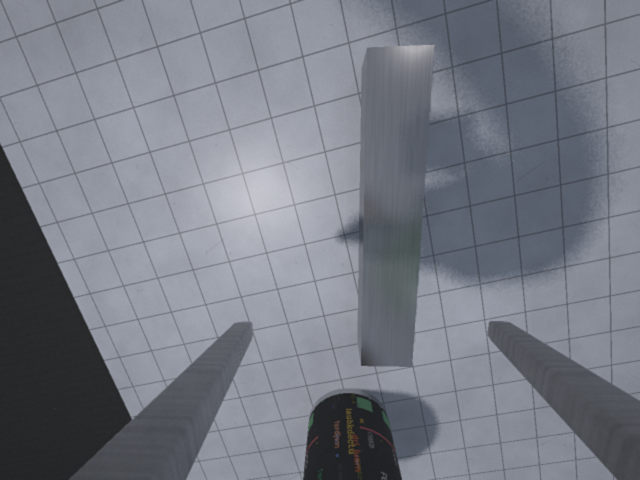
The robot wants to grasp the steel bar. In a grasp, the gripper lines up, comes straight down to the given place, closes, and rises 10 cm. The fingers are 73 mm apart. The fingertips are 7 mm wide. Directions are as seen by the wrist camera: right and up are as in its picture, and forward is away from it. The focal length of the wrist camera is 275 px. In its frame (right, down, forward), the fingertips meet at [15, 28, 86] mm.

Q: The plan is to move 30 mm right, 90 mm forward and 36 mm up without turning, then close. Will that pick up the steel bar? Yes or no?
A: Yes

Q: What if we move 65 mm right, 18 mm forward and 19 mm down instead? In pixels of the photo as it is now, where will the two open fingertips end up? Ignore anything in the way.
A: [433, 364] and [633, 365]

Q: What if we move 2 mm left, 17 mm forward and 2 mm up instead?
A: [257, 309] and [452, 308]

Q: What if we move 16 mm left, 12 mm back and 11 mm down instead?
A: [183, 382] and [453, 384]

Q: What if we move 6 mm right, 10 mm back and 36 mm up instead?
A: [264, 213] and [532, 207]

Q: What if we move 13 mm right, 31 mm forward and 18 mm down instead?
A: [300, 347] and [473, 347]

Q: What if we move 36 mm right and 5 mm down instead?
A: [364, 345] and [604, 346]
